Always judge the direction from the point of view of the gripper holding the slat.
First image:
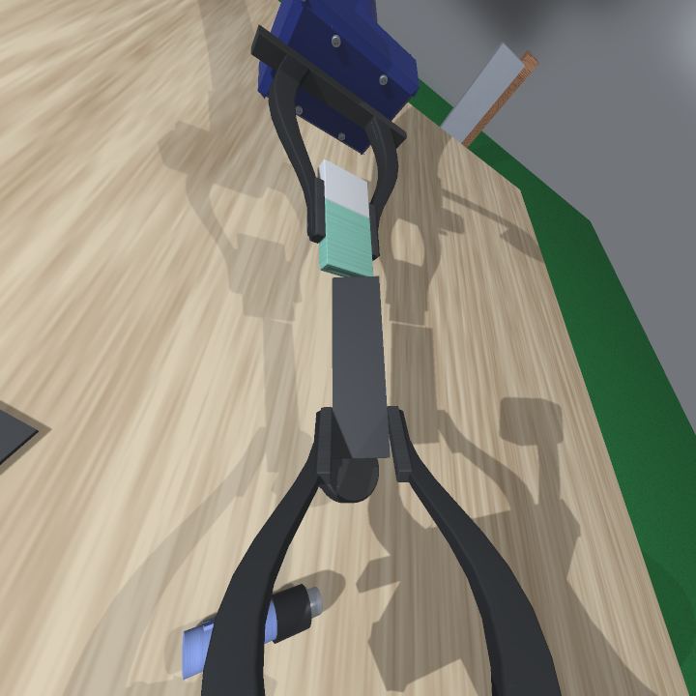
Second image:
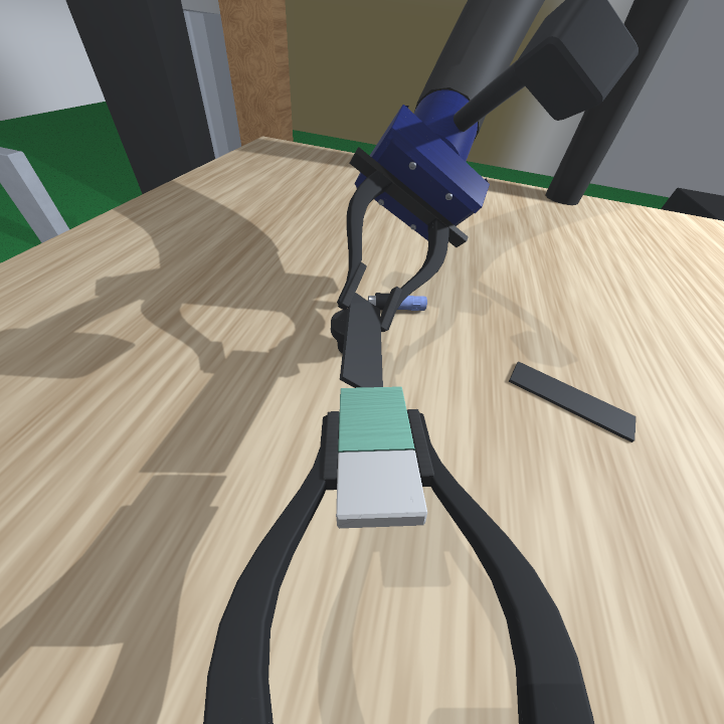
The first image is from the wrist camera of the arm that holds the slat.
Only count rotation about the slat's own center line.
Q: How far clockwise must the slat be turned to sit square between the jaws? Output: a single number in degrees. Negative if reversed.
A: +2

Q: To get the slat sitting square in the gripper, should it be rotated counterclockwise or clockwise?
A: clockwise
